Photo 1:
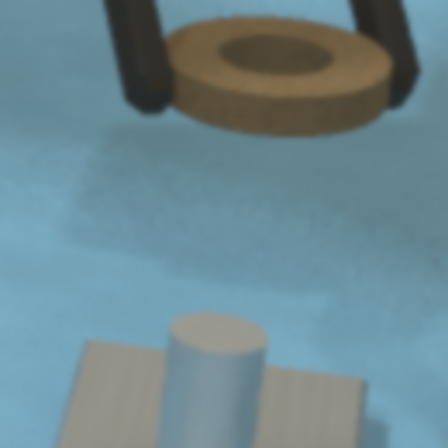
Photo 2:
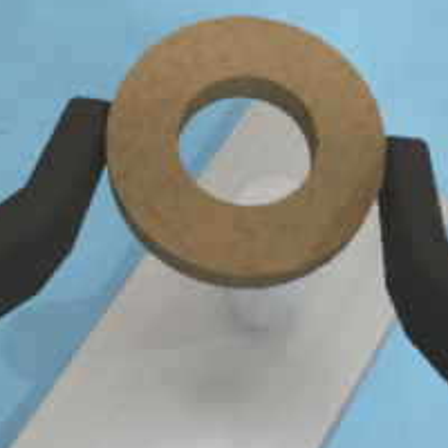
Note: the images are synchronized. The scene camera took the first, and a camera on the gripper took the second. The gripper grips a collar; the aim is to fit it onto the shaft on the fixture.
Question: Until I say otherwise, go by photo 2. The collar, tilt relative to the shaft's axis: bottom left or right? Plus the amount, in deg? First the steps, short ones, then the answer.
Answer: Bottom at (243, 158)
10 mm back along its center line: (253, 114)
If it were straight, that would be at (247, 112)
The difference has a component of 6.0 px right
At about 11.79 px/mm, that's 6.0 / 11.79 = 0.5 mm
Its top leans asin(0.5 / 10) = 3° that way, so its bottom points left
Answer: 3 degrees left
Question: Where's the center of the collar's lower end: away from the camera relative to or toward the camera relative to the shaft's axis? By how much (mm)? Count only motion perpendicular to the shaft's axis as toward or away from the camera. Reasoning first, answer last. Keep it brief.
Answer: Photo 2: bottom at (243, 158), shaft at (275, 220)
Photo 1: bottom at (272, 96), shaft at (219, 332)
Let g be the gap along the axis, d the offset away from photo 2's camera, and s the offset to the right in photo 2
s ≈ -4.3 mm
In photo 2 it looks 5.0 mm out along the axis: 0.34 g + 0.94 d + 0.05 s = 5.0
In photo 1 it looks 26.1 mm out along the axis: 0.92 g - 0.37 d - 0.15 s = 26.1
Solving: g = 26.1 mm, d = -3.9 mm
Answer: 3.9 mm toward
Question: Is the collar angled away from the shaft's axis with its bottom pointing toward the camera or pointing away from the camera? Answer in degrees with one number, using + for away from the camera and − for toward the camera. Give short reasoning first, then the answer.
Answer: If it were straight, the collar would be seen about 23° from end-on
It's seen about 23° from end-on
Its top leans 23 - 23 = 0°
Answer: 0
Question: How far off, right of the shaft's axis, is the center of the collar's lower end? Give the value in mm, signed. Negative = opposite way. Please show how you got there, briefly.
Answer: Bottom at (243, 158), shaft at (275, 220)
Gap along the axis ≈ 26.2 mm
Pushed straight on, it lands at (234, 246)
Its miss has a component of 36.8 px left
Scale that way ≈ 8.56 px/mm
Offset = 36.8 / 8.56 = 4.3 mm
Answer: -4.3
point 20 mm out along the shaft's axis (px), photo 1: (241, 163)
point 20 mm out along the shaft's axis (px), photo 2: (289, 153)
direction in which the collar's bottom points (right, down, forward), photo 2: [-0.11, 0.40, 0.91]
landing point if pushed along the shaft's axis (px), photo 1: (243, 316)
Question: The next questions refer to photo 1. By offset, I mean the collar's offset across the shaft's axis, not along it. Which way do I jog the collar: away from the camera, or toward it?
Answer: toward
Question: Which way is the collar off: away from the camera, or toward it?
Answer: away
